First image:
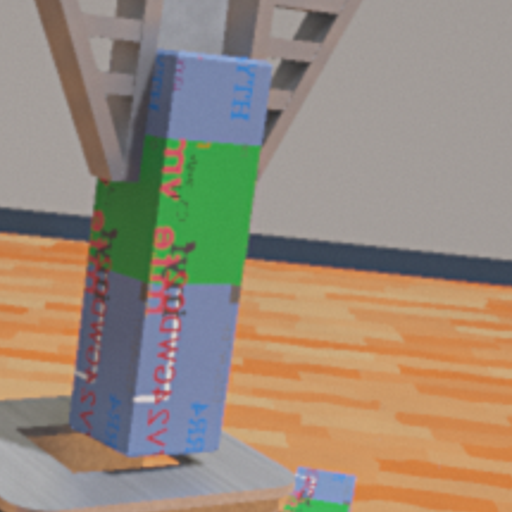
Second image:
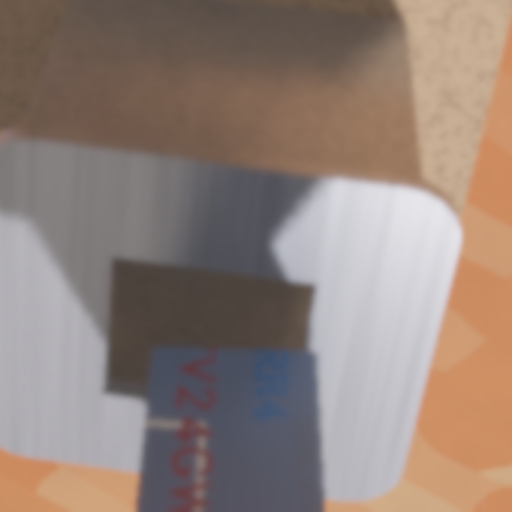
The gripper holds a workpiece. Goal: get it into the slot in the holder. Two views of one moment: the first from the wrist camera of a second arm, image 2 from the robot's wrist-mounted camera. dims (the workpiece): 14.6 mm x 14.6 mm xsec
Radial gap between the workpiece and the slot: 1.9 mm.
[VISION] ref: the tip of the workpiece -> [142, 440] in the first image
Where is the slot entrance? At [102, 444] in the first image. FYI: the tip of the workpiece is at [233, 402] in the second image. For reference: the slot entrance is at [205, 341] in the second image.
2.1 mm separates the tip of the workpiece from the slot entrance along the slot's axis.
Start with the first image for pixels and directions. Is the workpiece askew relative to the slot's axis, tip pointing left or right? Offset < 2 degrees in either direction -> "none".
none
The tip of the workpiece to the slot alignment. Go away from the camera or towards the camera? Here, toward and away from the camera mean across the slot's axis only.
Away
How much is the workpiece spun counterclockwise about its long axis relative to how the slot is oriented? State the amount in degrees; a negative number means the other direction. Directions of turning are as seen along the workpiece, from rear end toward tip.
+4
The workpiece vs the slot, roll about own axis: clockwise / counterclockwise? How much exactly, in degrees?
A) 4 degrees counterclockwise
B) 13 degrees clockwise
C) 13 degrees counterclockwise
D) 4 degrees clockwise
A
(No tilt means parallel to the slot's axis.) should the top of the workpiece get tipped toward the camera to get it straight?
yes
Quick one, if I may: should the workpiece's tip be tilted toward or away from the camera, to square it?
Away
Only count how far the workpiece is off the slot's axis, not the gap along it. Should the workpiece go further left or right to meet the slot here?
left
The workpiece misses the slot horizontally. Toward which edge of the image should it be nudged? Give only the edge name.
left
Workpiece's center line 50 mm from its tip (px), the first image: [190, 60]
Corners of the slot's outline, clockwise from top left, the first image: [13, 428], [128, 419], [195, 462], [73, 473]
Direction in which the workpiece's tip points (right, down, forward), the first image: [-0.11, 0.96, 0.24]
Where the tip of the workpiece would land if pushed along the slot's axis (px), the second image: [235, 381]
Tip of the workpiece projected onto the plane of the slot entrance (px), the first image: [140, 454]
